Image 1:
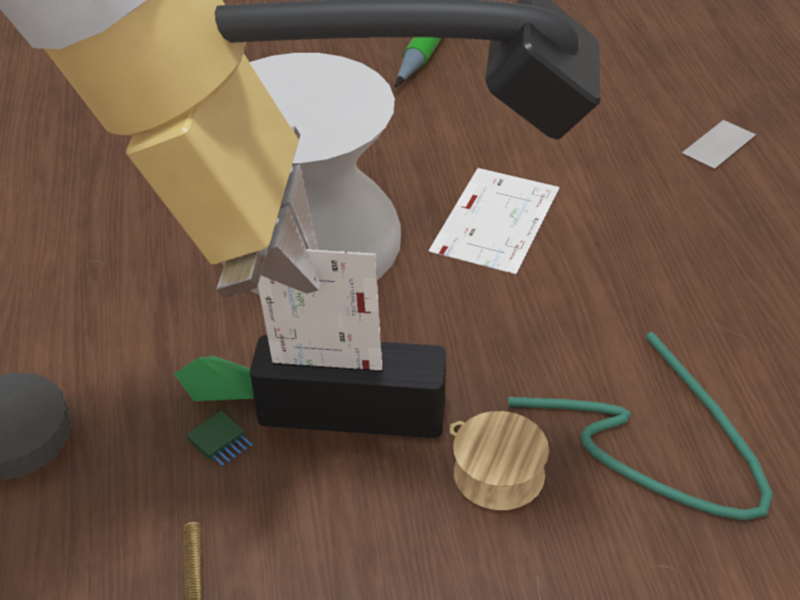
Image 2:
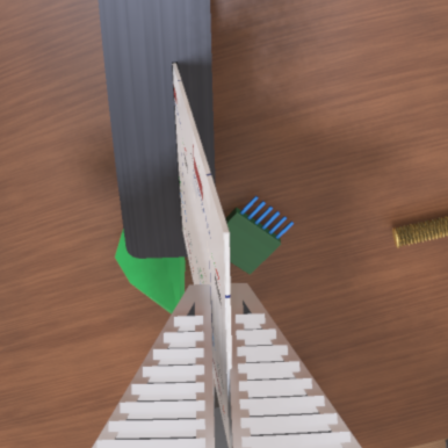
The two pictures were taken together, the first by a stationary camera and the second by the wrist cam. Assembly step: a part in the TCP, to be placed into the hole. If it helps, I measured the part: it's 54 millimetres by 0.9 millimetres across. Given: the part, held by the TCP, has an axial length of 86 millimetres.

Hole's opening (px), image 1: [327, 366]
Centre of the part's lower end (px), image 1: [327, 365]
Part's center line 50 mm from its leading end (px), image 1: [319, 302]
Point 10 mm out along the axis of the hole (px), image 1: [326, 352]
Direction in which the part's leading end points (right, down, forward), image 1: [0.02, 0.62, 0.78]
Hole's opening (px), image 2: [179, 151]
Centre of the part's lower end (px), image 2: [179, 152]
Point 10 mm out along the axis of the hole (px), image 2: [178, 167]
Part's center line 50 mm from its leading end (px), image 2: [202, 248]
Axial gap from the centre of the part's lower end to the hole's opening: 0 mm
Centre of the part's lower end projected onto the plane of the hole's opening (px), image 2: [179, 151]
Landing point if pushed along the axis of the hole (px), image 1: [327, 366]
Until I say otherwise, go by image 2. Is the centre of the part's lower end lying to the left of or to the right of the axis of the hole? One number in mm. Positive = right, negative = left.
0
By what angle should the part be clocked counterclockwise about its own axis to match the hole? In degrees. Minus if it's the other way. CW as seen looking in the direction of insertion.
0
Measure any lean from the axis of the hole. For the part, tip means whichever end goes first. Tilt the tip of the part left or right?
Right
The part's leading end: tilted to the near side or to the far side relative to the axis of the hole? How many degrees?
Far side, 1 deg
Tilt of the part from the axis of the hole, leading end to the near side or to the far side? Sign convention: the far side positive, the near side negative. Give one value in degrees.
+1
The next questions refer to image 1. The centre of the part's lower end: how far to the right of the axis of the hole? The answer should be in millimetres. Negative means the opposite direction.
0
